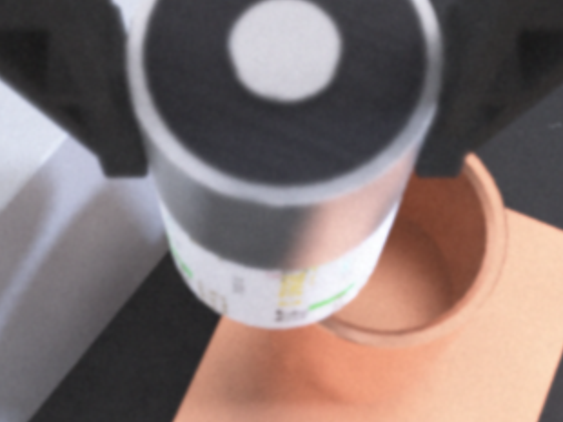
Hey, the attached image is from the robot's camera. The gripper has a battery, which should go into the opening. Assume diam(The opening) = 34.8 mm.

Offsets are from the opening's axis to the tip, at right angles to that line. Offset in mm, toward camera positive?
7.5 mm
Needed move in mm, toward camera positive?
-7.5 mm
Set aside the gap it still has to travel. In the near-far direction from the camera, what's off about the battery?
It's too near the camera.
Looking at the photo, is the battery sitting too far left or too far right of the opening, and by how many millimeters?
Too far left, 17.6 mm
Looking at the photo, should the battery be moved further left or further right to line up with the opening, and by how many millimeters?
Further right, 17.6 mm
